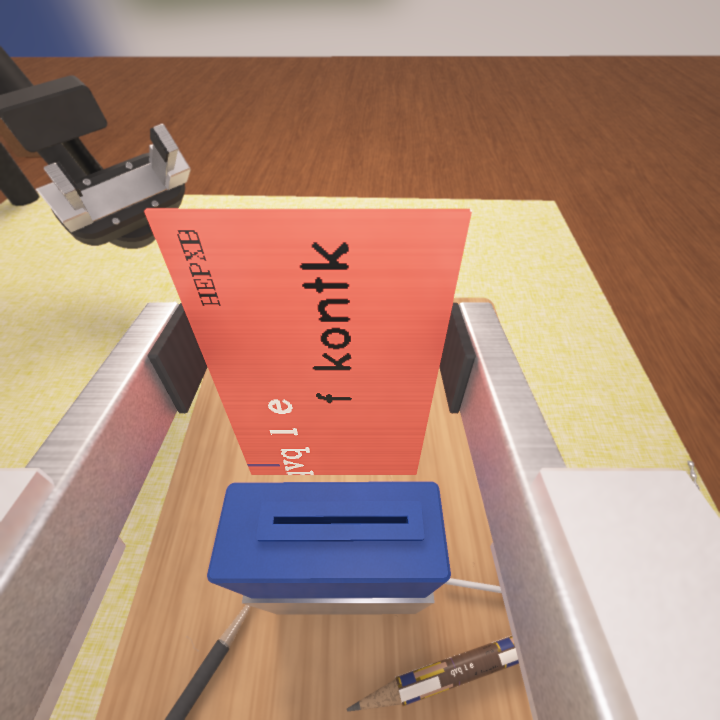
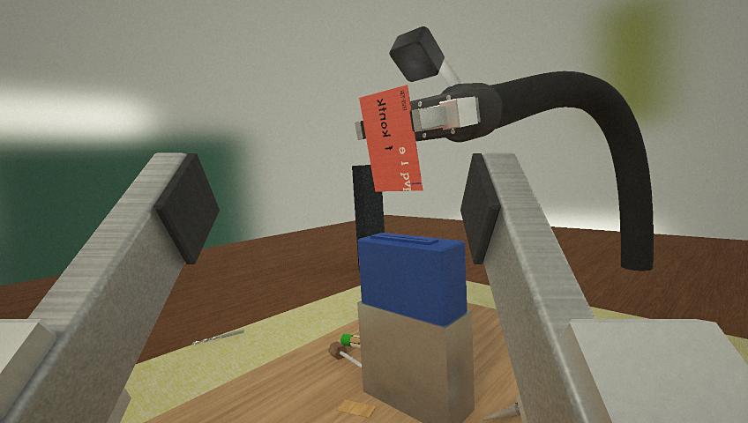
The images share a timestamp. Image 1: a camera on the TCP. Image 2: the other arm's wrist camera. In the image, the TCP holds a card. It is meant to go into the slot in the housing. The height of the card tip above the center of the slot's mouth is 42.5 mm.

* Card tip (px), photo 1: [334, 474]
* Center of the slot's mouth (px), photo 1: [340, 519]
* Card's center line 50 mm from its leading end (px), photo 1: [323, 365]
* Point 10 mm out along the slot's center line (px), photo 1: [339, 513]
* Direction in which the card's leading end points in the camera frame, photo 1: [0.00, 0.73, 0.69]
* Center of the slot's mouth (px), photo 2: [402, 237]
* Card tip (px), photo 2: [397, 191]
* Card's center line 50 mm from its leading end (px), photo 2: [388, 134]
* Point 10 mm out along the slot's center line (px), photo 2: [402, 226]
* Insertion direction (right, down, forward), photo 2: [0.06, 0.99, 0.12]
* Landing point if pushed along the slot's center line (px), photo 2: [400, 237]
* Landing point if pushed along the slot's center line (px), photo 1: [341, 511]
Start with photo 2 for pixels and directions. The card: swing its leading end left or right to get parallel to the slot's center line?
Left
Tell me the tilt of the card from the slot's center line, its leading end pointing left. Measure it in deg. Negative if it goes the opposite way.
-6
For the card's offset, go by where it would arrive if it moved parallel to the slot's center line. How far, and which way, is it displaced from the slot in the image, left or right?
2 mm left
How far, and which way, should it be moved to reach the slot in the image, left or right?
2 mm right
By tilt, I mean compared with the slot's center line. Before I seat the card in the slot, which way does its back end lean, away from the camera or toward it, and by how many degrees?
Toward the camera, by 6 degrees.
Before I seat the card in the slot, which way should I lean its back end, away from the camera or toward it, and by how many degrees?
Away from the camera, by 6 degrees.
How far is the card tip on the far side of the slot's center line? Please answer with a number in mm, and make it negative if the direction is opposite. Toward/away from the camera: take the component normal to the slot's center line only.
-3
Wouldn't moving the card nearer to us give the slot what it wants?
No
